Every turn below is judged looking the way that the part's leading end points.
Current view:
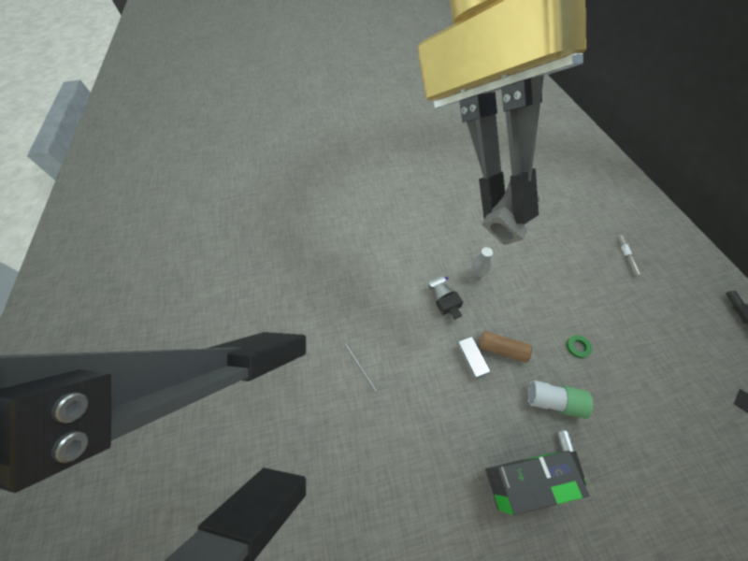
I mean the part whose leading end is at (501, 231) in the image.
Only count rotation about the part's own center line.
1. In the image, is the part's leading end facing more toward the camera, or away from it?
Toward

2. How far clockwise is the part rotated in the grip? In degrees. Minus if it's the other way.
24.2

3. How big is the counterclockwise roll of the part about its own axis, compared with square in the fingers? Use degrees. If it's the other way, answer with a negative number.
-24.2
